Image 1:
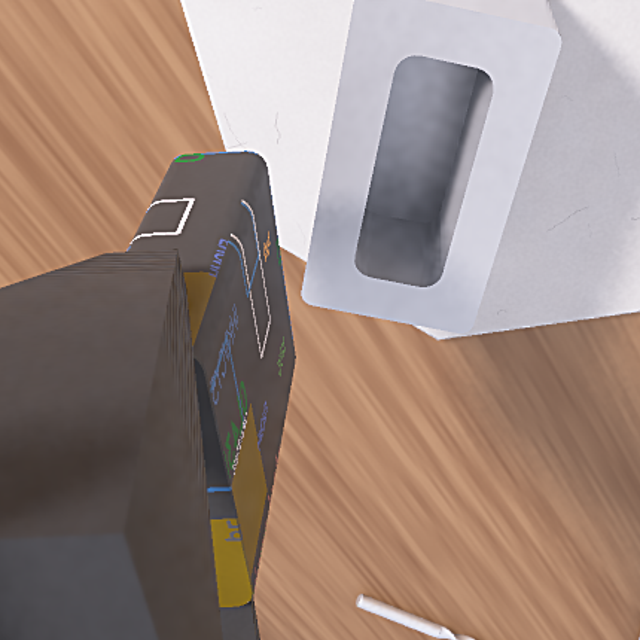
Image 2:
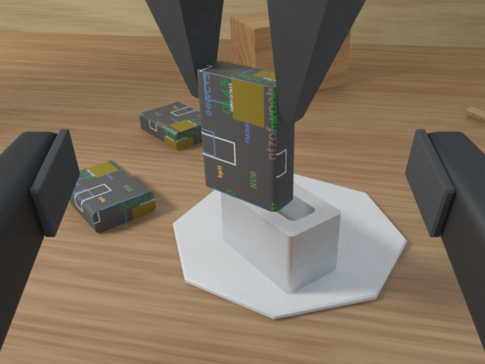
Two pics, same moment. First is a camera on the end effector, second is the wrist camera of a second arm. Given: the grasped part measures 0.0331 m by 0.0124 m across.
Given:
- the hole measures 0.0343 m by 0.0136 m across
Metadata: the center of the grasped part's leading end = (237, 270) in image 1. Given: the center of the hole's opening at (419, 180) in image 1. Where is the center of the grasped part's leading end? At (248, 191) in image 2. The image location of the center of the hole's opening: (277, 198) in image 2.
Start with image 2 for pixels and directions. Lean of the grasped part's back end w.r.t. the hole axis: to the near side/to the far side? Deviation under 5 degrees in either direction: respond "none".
none
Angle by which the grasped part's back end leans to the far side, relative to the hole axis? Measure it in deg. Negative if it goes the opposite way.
1
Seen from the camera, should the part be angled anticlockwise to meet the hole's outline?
No
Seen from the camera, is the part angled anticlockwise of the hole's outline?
Yes
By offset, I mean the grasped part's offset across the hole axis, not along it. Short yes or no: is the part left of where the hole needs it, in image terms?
Yes
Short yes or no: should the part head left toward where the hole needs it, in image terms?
No
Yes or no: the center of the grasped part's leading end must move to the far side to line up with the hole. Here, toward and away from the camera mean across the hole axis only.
Yes
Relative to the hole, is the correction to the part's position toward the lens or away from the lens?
Away from the lens
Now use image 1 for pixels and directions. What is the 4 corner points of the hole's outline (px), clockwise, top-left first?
(398, 51), (499, 72), (437, 290), (351, 273)
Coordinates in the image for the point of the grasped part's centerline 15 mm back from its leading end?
(218, 330)
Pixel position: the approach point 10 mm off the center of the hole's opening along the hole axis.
(419, 212)
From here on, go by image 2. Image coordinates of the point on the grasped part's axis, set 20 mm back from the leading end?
(246, 141)
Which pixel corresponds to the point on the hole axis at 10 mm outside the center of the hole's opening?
(278, 177)
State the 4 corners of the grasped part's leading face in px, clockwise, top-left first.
(202, 185), (224, 172), (295, 198), (275, 213)
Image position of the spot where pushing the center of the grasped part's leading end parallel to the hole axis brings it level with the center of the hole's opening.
(248, 229)
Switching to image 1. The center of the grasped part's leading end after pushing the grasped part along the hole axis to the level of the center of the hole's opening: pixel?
(254, 213)
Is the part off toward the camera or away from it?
away
